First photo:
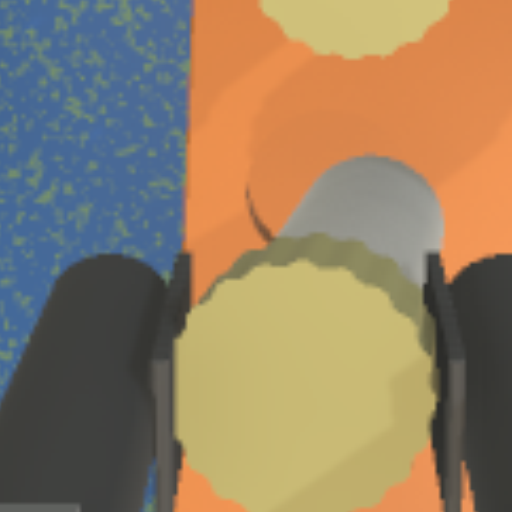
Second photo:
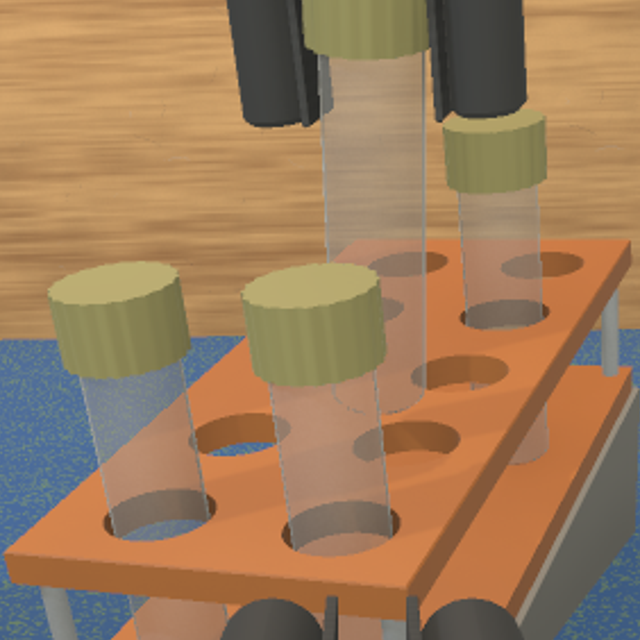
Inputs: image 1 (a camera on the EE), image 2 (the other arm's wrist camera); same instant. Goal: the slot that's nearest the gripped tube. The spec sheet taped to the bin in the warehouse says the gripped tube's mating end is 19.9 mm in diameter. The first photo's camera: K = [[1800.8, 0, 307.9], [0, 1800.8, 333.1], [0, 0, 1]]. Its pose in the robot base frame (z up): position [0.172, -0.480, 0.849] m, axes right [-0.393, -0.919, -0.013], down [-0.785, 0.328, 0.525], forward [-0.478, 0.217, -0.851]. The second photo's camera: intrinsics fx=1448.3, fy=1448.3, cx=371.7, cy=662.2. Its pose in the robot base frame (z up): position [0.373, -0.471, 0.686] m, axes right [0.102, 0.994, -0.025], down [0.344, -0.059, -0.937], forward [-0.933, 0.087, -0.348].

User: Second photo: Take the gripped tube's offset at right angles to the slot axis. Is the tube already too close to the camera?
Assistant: No

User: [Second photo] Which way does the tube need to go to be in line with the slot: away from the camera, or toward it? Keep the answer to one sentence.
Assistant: It needs to go toward the camera.

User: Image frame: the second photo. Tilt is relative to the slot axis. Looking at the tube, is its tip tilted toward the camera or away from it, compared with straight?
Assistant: away

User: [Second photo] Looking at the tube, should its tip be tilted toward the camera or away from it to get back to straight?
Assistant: toward

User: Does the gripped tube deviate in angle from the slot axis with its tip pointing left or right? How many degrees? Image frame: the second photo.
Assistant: 4° left
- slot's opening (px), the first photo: [328, 191]
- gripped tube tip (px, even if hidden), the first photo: [371, 226]
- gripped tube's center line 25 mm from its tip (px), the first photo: [356, 261]
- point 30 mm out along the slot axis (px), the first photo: [331, 250]
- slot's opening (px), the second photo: [406, 442]
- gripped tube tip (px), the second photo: [378, 394]
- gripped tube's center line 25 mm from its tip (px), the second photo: [376, 285]
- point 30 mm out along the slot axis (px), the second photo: [393, 308]
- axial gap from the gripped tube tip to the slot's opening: 10 mm
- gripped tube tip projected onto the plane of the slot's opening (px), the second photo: [383, 437]
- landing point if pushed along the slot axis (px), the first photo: [369, 207]

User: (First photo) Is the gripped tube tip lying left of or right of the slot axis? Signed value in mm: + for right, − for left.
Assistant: +6

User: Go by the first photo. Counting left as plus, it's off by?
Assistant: -6 mm
